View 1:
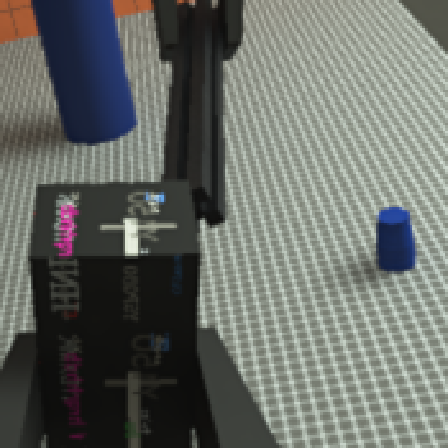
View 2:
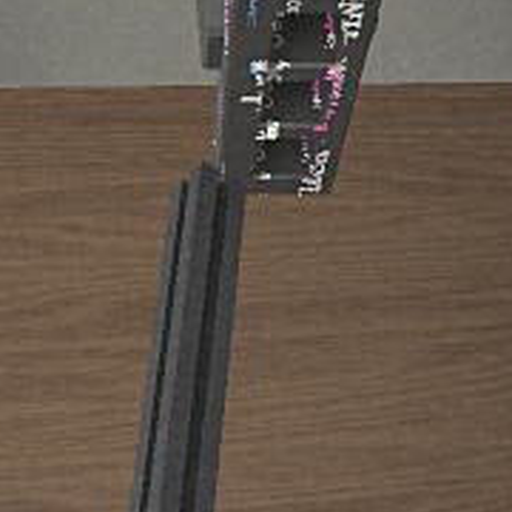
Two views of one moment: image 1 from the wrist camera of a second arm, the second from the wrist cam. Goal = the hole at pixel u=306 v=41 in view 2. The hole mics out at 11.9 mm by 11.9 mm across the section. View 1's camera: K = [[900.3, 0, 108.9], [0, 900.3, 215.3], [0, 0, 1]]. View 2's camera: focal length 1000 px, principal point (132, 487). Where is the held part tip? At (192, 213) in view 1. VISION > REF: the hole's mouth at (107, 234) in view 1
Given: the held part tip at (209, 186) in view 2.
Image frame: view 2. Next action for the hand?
Tilt the held part's rear end 6° right and 2° away from the camera, pivoting on its tip. Roll it 31° counterclockwise, as seen from its rear end. Shift the held part 18.4 mm right and 9.1 mm towards the camera. Then slide it straight in.
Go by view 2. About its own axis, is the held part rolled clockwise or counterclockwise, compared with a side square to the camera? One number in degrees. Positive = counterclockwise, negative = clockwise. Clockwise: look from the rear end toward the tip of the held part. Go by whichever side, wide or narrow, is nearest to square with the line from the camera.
-30
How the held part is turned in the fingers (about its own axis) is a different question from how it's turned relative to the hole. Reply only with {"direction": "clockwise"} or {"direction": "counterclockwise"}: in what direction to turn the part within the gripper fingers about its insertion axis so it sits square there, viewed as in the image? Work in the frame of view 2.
{"direction": "counterclockwise"}
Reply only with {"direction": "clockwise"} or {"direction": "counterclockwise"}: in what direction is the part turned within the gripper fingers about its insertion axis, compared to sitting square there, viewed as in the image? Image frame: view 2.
{"direction": "clockwise"}
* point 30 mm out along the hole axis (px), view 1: (106, 151)
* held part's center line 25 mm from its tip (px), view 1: (194, 150)
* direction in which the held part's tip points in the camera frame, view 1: [-0.09, 0.57, -0.81]
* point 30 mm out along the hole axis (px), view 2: (313, 179)
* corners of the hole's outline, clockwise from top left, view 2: (277, 15), (345, 15), (334, 65), (270, 65)
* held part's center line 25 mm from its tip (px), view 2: (195, 302)
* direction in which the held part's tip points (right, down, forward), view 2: [0.12, -0.92, 0.37]
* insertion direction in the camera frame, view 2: [0.02, -0.94, 0.34]
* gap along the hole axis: 23.2 mm
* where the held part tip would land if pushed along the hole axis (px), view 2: (208, 85)
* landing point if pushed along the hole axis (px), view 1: (203, 282)
